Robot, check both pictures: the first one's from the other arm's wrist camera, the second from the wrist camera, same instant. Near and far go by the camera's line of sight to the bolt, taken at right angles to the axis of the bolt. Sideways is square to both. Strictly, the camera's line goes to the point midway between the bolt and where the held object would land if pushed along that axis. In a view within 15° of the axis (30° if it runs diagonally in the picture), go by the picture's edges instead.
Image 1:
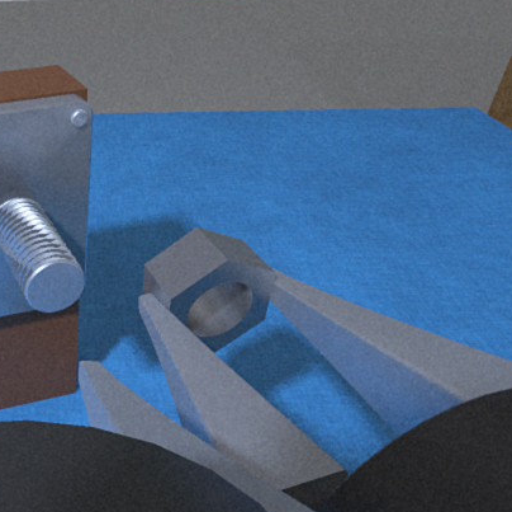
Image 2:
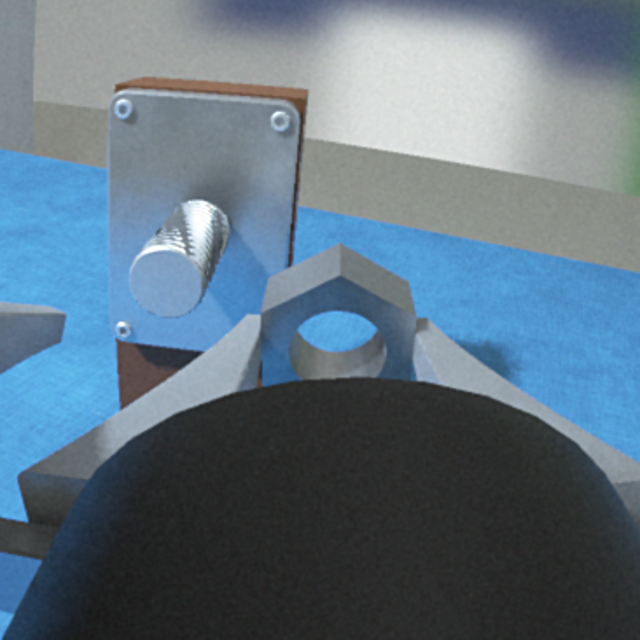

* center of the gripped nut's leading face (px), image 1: (190, 275)
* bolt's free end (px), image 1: (56, 287)
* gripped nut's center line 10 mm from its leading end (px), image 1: (207, 295)
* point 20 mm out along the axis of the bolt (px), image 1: (79, 328)
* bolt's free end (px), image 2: (165, 284)
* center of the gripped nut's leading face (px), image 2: (337, 314)
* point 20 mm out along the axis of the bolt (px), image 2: (143, 319)
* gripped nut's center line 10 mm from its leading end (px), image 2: (337, 336)
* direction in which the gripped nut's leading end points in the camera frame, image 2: [0.02, -0.35, 0.94]
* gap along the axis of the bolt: 5.0 mm
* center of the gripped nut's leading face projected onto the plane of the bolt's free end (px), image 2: (337, 306)
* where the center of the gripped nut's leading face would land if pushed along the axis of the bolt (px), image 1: (182, 266)

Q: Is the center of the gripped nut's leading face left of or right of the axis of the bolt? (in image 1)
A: right

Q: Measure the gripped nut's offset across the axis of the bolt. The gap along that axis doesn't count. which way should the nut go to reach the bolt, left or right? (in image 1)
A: left

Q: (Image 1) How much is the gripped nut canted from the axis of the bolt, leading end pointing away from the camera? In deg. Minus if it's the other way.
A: -3
